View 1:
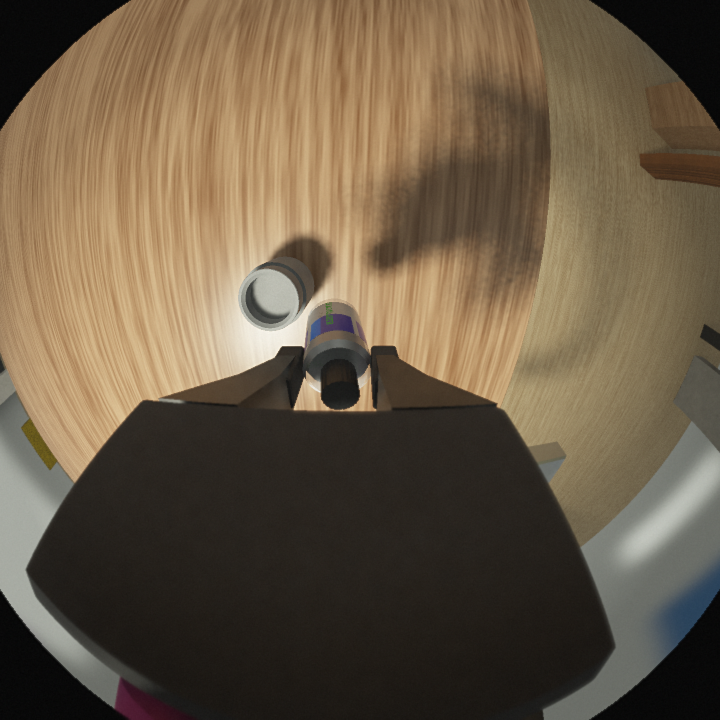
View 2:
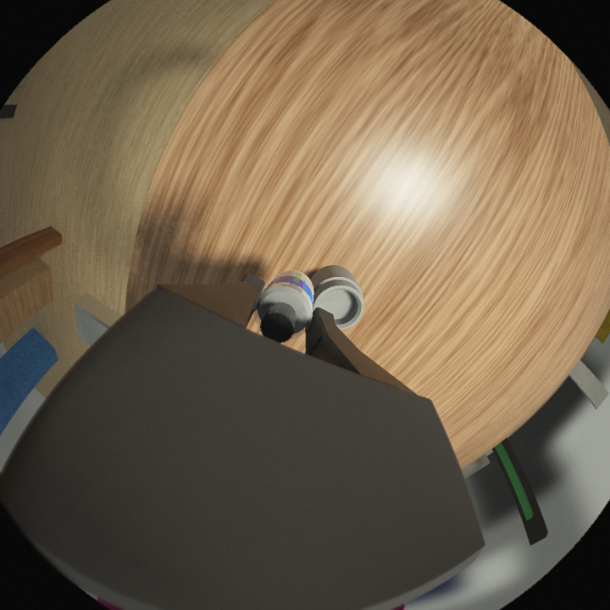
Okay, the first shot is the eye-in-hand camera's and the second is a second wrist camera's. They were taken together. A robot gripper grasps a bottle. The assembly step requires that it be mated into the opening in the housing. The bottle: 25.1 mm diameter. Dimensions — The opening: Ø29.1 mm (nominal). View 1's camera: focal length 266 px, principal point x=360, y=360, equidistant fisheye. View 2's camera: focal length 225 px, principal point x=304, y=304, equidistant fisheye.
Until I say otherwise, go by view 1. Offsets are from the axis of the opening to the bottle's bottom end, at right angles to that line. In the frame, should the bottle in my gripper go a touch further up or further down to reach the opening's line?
up

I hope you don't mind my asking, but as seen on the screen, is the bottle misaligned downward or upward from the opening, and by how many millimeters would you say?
Downward, 5.7 mm

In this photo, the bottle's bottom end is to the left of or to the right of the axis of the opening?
right

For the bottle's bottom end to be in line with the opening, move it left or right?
left

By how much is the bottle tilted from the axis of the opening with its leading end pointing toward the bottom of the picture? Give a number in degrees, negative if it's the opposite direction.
-6

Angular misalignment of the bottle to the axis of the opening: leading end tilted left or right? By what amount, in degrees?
8° left

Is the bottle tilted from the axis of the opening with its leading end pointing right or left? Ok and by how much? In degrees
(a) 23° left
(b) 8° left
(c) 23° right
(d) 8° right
b
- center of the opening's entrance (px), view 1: x=267, y=301
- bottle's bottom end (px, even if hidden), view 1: x=333, y=321
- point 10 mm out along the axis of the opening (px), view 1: x=261, y=306
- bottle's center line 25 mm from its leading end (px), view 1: x=335, y=349
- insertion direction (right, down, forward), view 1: [0.01, -0.48, 0.88]
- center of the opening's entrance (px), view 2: x=339, y=309
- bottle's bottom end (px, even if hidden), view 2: x=292, y=290
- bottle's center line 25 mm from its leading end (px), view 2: x=286, y=304
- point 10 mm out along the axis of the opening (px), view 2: x=341, y=316
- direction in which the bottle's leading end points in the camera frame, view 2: [0.06, -0.32, 0.94]
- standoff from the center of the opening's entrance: 19.6 mm
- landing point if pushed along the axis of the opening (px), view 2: x=293, y=278
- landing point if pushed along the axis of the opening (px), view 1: x=336, y=308

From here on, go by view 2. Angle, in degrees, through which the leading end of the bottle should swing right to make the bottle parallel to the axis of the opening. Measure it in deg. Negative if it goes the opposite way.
-2
